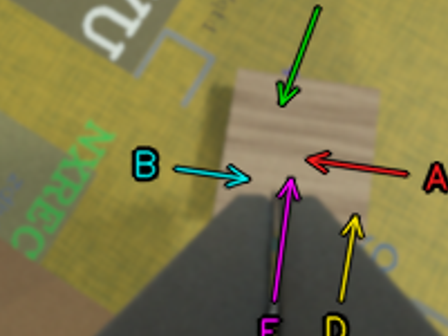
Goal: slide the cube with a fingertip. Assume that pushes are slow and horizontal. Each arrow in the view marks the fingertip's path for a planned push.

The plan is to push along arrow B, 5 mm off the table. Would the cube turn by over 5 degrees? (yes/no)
yes
